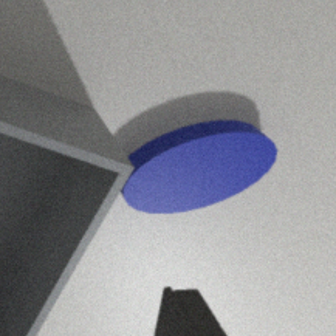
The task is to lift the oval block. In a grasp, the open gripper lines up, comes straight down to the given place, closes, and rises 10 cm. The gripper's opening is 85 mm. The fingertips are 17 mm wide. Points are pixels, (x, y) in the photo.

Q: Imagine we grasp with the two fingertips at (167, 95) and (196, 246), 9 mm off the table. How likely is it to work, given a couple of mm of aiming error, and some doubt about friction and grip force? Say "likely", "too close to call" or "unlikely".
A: likely
